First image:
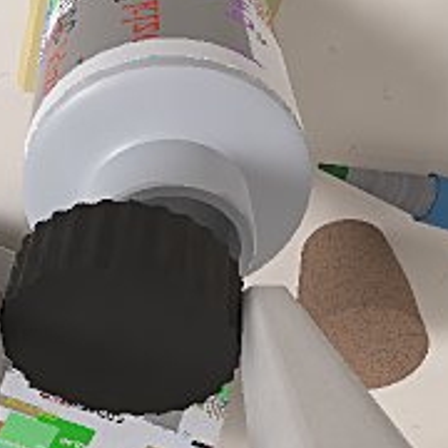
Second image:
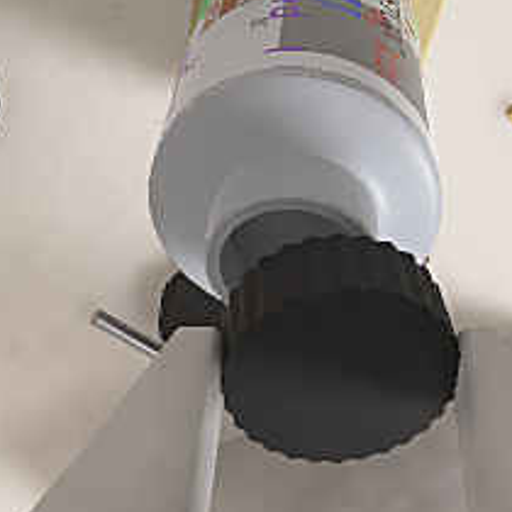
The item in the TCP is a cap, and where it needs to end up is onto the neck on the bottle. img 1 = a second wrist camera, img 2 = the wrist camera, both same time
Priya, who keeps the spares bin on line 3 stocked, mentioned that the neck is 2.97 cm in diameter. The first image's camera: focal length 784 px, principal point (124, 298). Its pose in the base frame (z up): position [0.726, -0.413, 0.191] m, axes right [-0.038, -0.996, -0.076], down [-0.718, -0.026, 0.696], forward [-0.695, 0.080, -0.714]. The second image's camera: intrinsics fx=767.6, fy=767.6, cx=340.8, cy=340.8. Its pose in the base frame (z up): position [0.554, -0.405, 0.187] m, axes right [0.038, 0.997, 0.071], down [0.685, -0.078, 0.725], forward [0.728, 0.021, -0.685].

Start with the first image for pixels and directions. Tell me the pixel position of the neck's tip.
(169, 252)

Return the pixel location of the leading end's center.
(127, 284)

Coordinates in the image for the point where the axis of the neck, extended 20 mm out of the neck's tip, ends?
(174, 341)

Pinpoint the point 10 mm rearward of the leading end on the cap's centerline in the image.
(120, 334)

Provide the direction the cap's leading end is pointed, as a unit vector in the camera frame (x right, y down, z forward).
[0.12, -0.76, 0.64]

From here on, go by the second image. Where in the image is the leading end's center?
(333, 328)

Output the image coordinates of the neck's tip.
(292, 268)

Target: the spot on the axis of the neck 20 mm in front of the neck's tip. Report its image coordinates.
(285, 355)

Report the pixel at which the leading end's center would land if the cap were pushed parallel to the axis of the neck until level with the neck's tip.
(334, 283)

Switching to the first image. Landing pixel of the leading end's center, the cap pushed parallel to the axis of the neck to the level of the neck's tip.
(127, 238)

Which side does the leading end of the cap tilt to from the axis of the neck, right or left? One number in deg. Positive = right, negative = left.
7

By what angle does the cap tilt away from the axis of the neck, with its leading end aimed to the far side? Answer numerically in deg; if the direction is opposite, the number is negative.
-4

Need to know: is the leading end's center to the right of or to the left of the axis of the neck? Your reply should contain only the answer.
Left

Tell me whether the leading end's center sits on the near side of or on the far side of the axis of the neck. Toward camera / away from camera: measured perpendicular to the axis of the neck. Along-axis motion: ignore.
Near side

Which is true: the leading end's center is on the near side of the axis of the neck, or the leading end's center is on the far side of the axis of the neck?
Near side

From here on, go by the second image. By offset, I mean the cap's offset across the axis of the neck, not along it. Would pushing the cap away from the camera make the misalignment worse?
Yes

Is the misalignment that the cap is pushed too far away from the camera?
Yes
